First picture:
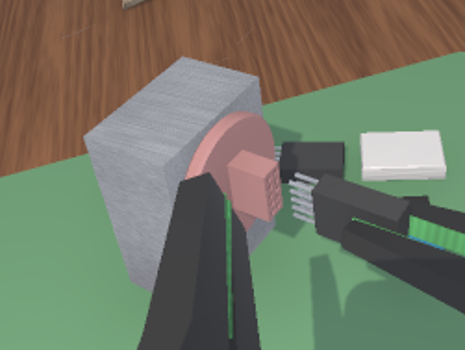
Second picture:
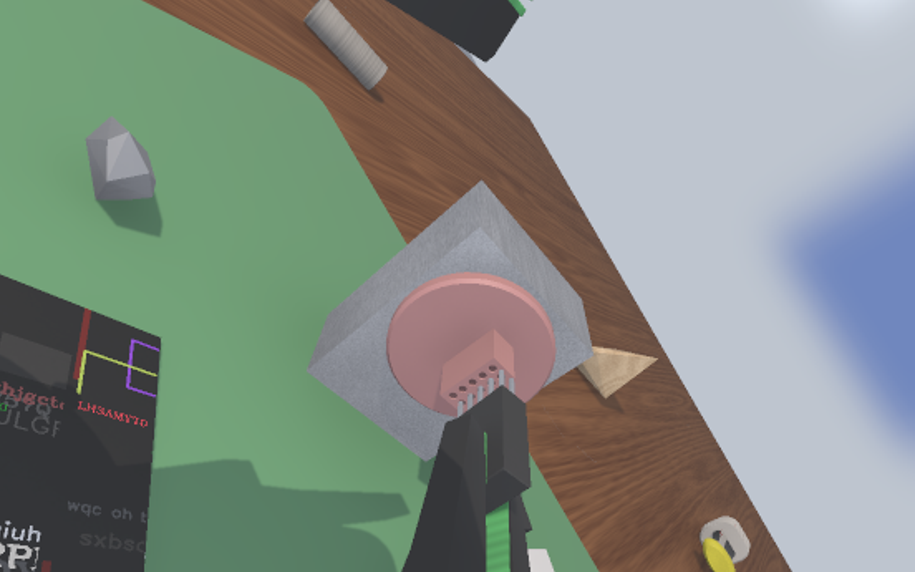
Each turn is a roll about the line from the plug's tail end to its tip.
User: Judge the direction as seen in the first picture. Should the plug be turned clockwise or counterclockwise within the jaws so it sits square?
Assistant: Clockwise
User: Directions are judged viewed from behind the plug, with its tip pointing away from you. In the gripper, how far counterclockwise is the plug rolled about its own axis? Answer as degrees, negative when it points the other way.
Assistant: 19.7
